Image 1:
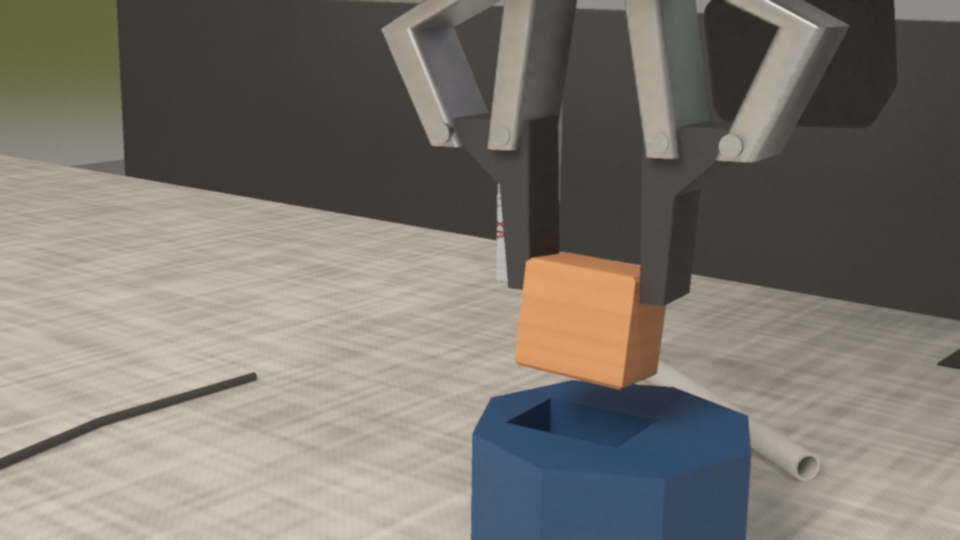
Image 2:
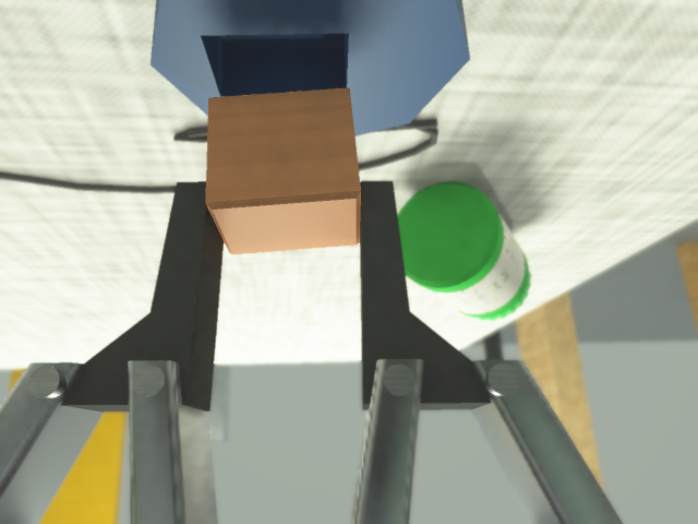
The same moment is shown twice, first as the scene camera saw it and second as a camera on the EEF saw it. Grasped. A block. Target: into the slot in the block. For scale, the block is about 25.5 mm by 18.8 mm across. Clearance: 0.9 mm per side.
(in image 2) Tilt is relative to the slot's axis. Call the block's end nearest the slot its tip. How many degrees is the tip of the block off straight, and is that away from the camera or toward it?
7°, away from the camera
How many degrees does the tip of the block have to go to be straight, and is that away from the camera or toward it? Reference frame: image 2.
7°, toward the camera
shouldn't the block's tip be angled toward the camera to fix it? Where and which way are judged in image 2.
yes
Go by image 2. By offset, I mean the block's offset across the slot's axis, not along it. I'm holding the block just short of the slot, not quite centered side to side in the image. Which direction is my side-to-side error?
Rightward.
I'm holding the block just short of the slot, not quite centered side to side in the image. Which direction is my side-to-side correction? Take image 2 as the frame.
Leftward.
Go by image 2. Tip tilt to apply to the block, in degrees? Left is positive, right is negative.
-2°
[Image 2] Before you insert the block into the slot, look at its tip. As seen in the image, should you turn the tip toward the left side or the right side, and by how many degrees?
The right side, 2 degrees
